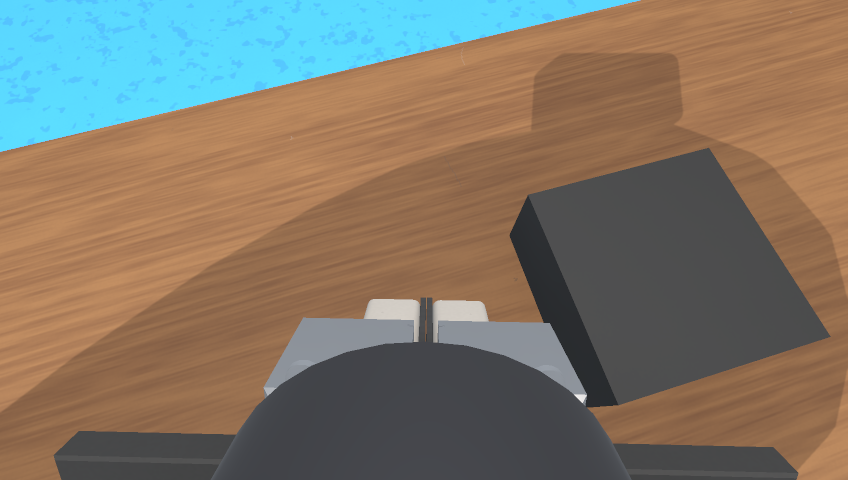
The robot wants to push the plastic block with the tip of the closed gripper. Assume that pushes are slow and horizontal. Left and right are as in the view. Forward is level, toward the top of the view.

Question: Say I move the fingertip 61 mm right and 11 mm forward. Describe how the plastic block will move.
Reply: It slides, and turns counterclockwise by about 30° (seen from above).
